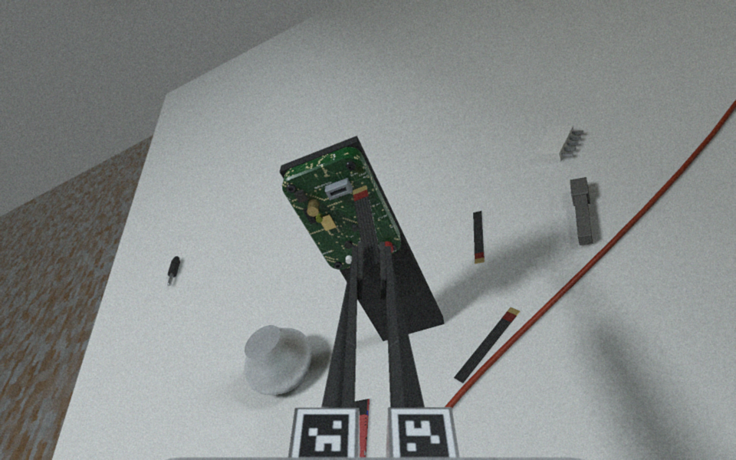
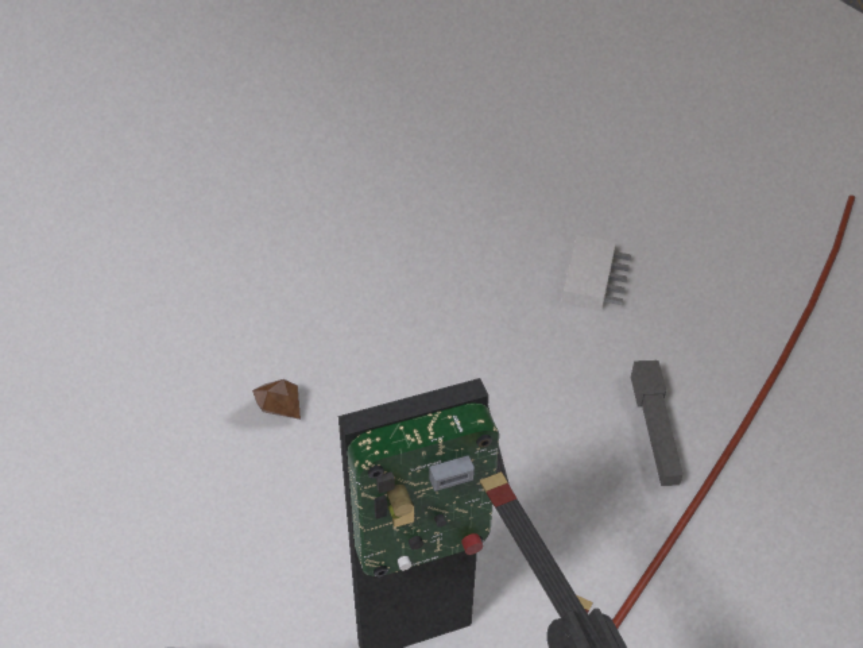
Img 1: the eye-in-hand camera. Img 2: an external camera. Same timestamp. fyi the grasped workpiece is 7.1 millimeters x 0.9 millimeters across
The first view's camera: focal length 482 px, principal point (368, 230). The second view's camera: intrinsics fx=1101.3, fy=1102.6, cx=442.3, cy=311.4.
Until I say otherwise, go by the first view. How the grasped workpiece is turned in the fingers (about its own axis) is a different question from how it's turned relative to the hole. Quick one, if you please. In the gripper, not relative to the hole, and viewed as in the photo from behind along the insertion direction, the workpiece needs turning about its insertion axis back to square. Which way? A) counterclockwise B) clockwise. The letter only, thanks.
B

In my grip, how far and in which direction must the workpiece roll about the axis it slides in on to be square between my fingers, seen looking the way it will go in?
21° clockwise

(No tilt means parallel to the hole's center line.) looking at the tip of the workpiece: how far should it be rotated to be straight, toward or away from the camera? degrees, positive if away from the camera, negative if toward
-3°

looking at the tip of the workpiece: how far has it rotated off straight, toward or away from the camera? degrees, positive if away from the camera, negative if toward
+3°

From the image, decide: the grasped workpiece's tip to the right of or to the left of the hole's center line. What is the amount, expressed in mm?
right, 10.3 mm

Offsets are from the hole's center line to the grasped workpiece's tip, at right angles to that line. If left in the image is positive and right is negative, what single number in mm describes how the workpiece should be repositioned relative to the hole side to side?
+10.3 mm

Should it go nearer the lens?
No

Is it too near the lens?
Yes

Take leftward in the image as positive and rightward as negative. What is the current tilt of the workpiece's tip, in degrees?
6°

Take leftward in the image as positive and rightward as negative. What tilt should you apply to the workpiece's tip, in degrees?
-6°
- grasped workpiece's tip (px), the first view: (359, 188)
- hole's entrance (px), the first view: (338, 192)
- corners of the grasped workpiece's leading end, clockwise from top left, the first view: (352, 190), (366, 185), (366, 186), (353, 192)
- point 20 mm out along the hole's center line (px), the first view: (336, 215)
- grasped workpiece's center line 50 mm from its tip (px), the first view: (370, 250)
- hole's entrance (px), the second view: (454, 480)
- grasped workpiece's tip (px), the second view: (490, 477)
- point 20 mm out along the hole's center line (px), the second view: (479, 537)
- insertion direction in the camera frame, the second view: [-0.34, -0.70, 0.63]
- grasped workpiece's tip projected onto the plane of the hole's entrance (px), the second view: (488, 473)
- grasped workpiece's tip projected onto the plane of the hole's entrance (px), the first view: (359, 187)

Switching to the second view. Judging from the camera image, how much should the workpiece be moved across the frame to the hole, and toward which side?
10.0 mm toward the left

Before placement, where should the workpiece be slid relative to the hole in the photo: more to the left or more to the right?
It should be slid more to the left.
